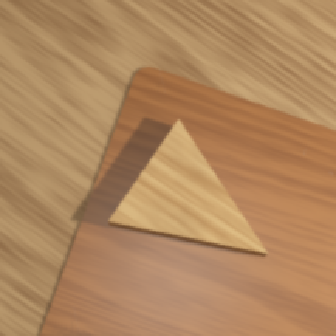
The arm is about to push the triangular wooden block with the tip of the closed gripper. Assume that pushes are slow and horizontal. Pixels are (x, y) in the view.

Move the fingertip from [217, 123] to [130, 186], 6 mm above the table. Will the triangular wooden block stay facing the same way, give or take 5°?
No.

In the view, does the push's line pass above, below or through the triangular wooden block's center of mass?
Above it

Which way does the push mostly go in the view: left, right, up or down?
left
